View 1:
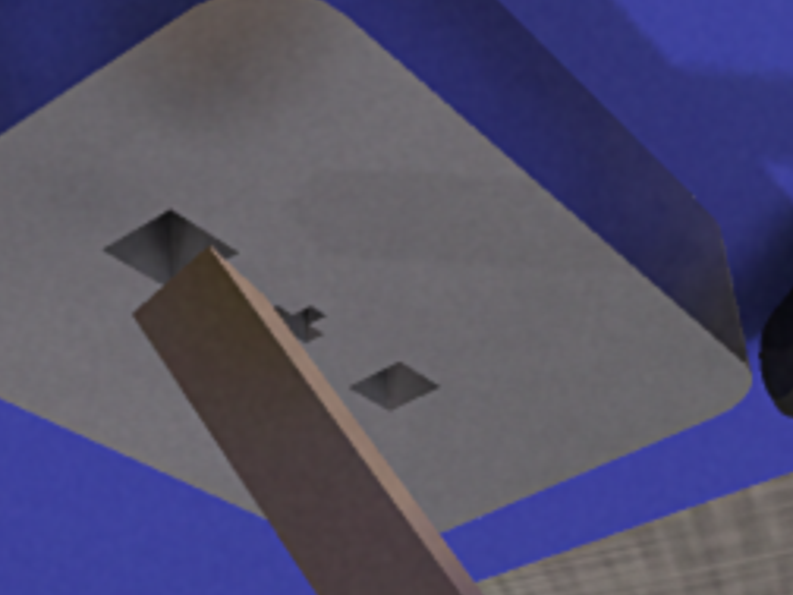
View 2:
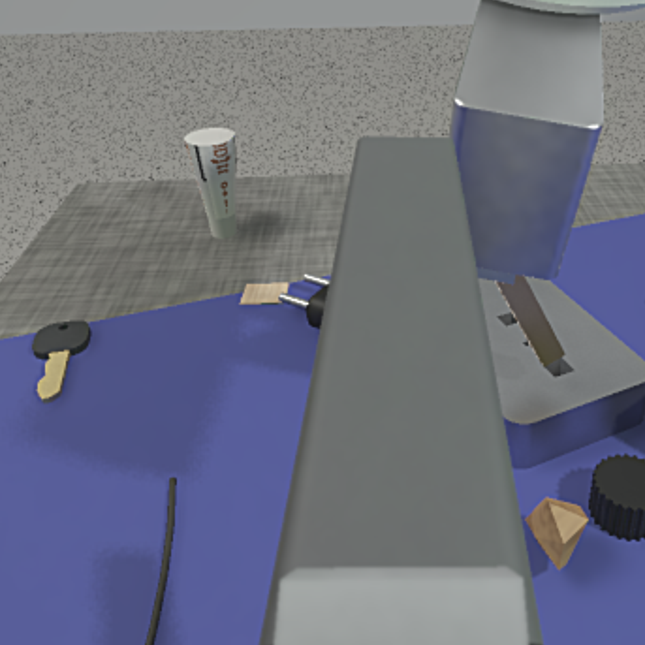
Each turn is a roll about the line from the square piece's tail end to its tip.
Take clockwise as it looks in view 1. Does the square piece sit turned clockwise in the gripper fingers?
No
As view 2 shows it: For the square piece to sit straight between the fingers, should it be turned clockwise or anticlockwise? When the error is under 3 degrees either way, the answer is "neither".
Clockwise
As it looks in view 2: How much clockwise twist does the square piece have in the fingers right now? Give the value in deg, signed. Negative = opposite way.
-28
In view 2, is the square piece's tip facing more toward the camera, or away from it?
Away
